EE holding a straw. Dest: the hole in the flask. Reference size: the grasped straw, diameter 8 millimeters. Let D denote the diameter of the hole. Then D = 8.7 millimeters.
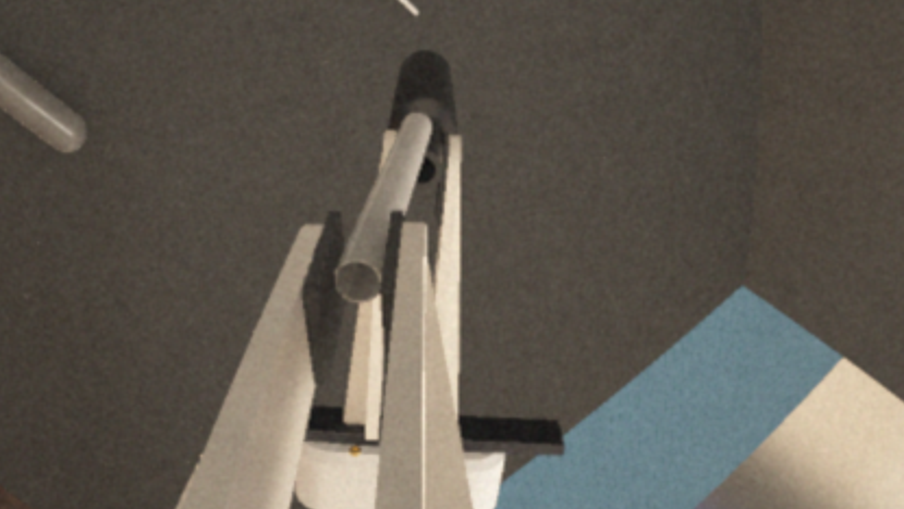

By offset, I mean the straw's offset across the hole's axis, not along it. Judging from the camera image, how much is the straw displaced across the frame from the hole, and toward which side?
1.8 mm toward the left
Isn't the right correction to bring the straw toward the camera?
No
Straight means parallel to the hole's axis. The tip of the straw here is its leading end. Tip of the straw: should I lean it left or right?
Left.
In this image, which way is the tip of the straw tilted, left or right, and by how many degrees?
Right, 5 degrees
